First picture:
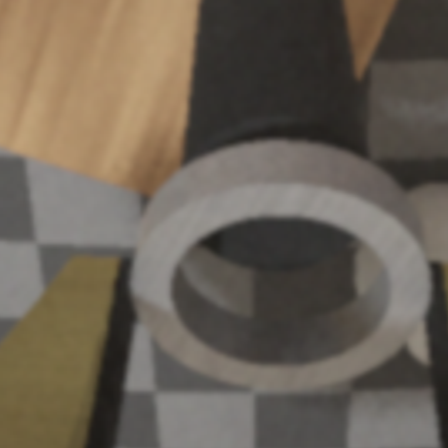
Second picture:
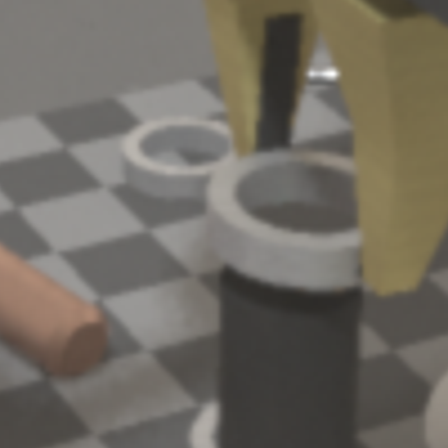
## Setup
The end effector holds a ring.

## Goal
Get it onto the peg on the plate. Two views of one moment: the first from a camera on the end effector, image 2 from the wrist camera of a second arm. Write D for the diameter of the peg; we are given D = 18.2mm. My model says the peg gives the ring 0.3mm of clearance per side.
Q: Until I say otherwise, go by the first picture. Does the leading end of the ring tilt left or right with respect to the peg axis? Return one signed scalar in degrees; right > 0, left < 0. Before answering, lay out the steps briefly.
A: Leading end at (281, 250)
10 mm back along its center line: (280, 330)
If it were straight, that would be at (283, 326)
The difference has a component of 3.9 px left
At about 12.28 px/mm, that's 3.9 / 12.28 = 0.3 mm
Its tail end leans asin(0.3 / 10) = 2° that way, so its leading end points right
So: 2
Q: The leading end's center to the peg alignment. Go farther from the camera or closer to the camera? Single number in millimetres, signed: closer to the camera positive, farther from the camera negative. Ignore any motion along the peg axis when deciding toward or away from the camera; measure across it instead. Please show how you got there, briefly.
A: The first picture: leading end at (281, 250), peg at (276, 198)
The second picture: leading end at (304, 238), peg at (291, 279)
Let g be the gap along the axis, d the offset away from the first picture's camera, and s the offset to the right in the first picture
s ≈ 0.3 mm
In the first picture it looks 4.8 mm out along the axis: 0.6 g + 0.8 d = 4.8
In the second picture it looks 5.2 mm out along the axis: 0.86 g + 0.27 d + 0.43 s = 5.2
Solving: g = 5.2 mm, d = 2.1 mm
So: 2.1
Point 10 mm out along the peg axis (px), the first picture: (278, 267)
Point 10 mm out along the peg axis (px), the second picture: (292, 209)
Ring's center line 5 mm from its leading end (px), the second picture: (307, 203)
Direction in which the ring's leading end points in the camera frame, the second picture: [-0.07, 0.91, 0.41]
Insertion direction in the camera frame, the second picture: [-0.01, 0.91, 0.41]
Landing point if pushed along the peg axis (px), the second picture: (303, 274)
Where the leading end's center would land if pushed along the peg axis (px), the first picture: (280, 215)
